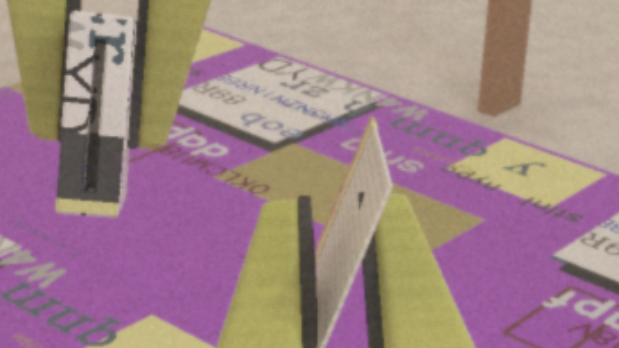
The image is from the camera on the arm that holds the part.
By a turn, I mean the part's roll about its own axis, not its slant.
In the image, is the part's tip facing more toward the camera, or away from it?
away
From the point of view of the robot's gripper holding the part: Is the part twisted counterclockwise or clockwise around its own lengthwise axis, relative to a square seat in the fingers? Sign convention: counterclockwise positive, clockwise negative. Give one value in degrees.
-25.8
